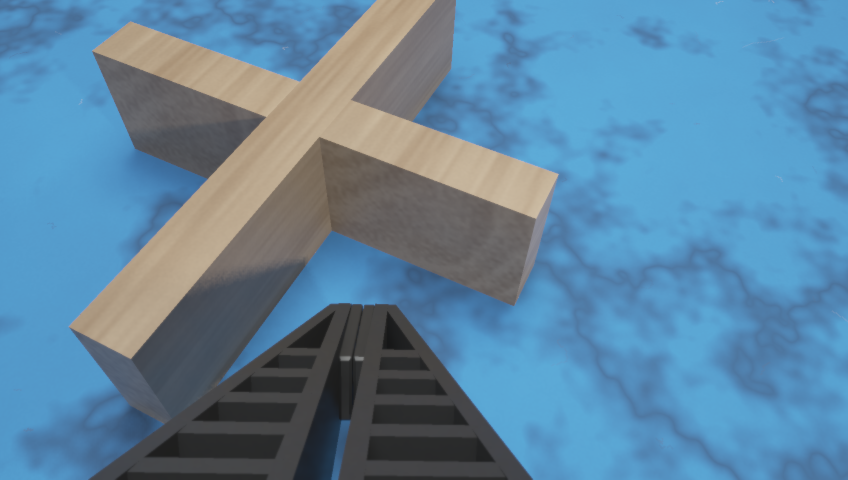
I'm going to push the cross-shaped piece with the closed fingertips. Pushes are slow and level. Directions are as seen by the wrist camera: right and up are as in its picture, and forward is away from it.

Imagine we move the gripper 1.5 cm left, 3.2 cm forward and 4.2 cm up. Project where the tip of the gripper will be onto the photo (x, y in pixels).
(315, 153)

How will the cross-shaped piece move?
It slides along with almost no turn.
